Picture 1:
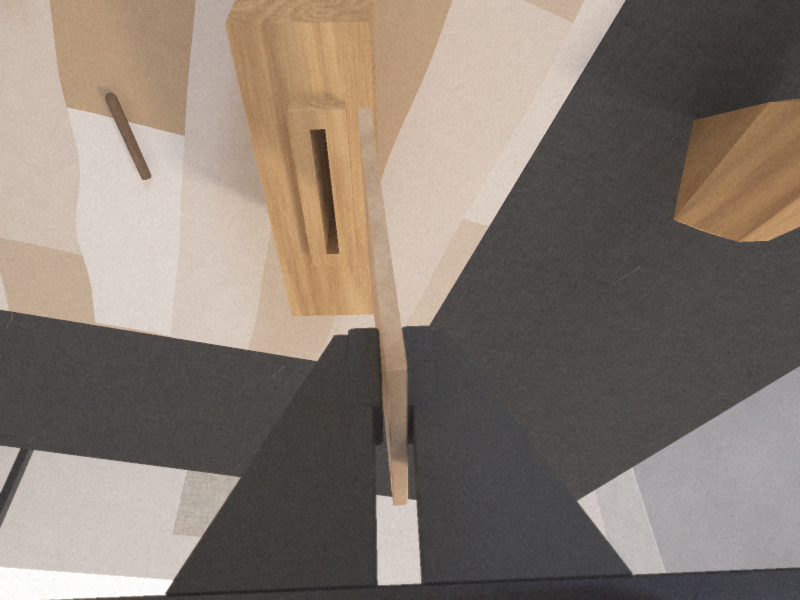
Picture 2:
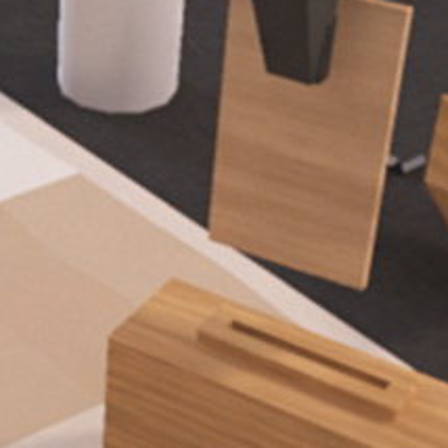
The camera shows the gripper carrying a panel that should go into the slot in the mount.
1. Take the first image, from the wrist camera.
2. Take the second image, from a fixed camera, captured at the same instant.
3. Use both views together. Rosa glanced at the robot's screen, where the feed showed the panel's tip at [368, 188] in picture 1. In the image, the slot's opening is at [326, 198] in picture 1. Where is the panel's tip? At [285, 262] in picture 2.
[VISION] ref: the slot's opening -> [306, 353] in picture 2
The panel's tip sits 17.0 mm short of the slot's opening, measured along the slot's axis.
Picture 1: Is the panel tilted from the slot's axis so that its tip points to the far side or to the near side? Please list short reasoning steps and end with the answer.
If it were straight, the panel would be seen about 38° from end-on
It's seen about 36° from end-on
Its back end leans 38 - 36 = 2° to the near side, so its tip points to the far side
=> Far side
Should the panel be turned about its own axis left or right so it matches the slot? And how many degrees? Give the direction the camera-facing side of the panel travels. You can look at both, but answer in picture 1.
Right, 1°
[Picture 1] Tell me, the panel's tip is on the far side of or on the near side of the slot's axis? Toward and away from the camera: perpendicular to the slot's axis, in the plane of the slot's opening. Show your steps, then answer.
Picture 1: tip at [368, 188], slot at [326, 198]
Picture 2: tip at [285, 262], slot at [306, 353]
Let g be the gap along the axis, d the offset away from picture 1's camera, and s the offset to the right in picture 1
s ≈ 12.9 mm
In picture 1 it looks -4.1 mm out along the axis: 0.63 g + 0.77 d - 0.04 s = -4.1
In picture 2 it looks 25.5 mm out along the axis: 0.8 g - 0.28 d + 0.53 s = 25.5
Solving: g = 16.9 mm, d = -18.5 mm
=> Near side
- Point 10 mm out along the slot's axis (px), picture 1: [324, 218]
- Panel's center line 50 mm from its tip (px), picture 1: [383, 319]
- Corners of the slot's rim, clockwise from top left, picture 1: [309, 129], [325, 129], [339, 253], [326, 253]
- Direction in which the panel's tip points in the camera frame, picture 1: [-0.10, -0.72, 0.69]
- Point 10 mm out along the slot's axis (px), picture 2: [311, 326]
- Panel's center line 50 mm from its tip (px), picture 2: [305, 103]
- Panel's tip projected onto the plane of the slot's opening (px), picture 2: [278, 309]
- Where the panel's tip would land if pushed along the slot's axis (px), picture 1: [369, 154]
